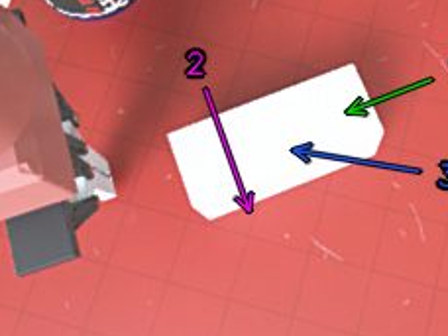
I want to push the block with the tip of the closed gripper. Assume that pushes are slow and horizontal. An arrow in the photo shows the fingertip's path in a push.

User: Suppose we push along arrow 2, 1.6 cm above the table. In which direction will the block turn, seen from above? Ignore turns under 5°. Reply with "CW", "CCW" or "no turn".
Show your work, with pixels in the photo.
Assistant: The push goes from (205, 89) to (249, 210).
In the photo, it goes mostly down.
The center of mass is at (278, 145).
The push's line passes left of the center of mass.
Pushing down, left of the center of mass, turns it counterclockwise.
Answer: CCW
